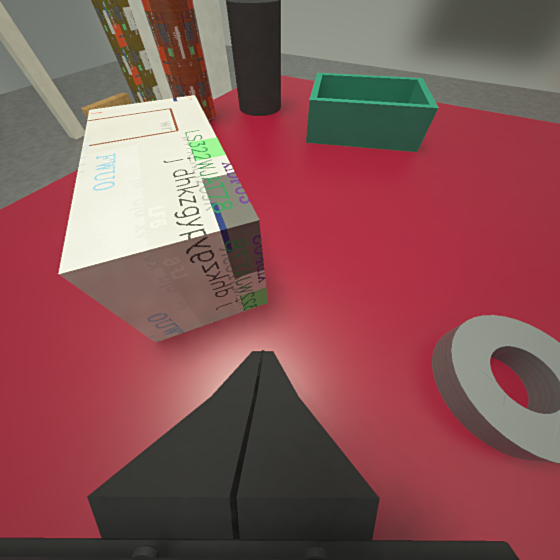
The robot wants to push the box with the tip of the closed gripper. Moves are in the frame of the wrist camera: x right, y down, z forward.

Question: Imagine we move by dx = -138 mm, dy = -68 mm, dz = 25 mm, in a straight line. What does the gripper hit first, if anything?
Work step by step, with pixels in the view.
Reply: Path of the gripper's tip: [263, 357] to [63, 246]
Height above the table: 9 mm to 27 mm
After 45 mm, a finger hits the box at [187, 315].
Answer: The box

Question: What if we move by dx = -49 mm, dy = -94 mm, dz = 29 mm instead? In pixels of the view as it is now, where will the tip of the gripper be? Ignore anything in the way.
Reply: [197, 210]

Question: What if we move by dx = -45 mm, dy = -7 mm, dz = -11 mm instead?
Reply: [176, 352]

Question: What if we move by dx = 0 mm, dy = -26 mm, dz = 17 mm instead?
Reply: [265, 308]

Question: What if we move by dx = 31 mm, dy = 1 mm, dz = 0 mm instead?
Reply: [316, 359]

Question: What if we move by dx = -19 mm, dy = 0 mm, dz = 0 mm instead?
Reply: [230, 357]
